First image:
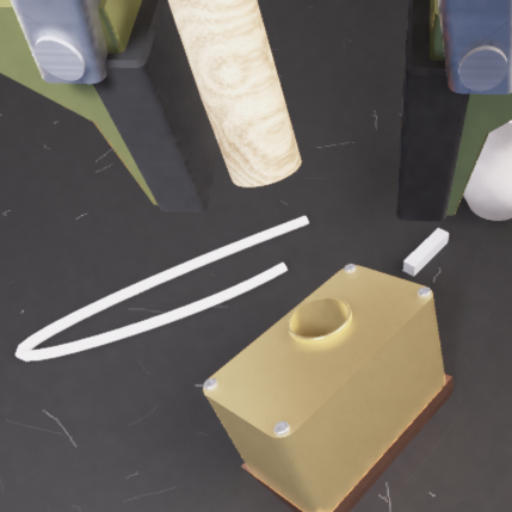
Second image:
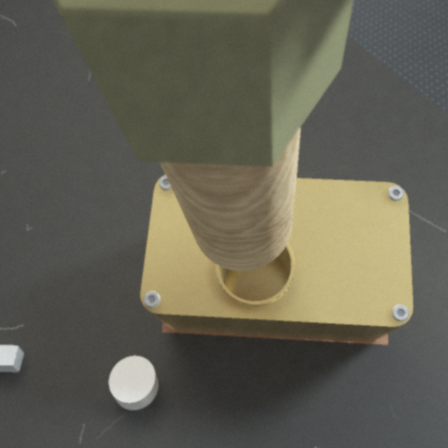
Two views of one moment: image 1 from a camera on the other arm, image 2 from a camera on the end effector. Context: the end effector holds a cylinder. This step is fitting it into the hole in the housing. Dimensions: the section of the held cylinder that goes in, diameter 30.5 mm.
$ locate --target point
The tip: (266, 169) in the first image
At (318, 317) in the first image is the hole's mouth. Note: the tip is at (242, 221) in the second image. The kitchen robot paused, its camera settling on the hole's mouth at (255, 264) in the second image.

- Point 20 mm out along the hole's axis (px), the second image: (253, 253)
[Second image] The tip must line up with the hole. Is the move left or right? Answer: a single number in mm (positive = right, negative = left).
1.9
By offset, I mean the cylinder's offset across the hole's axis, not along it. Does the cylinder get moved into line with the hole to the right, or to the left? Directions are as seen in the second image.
right
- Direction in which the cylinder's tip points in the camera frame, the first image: [0.20, 0.72, 0.67]
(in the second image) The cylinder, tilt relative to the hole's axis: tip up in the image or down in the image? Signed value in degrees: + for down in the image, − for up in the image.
1
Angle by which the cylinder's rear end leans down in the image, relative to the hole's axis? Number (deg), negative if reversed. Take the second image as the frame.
-1
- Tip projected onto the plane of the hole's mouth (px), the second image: (250, 274)
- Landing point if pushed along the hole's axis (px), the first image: (315, 313)
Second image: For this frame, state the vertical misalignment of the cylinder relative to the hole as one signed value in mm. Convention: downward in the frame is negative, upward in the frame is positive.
-4.3 mm
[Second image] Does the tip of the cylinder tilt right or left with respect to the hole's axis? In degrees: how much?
0°
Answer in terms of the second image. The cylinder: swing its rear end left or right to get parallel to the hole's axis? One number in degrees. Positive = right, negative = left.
0
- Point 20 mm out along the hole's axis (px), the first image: (308, 286)
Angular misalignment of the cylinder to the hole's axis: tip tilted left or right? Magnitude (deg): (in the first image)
Left, 1°
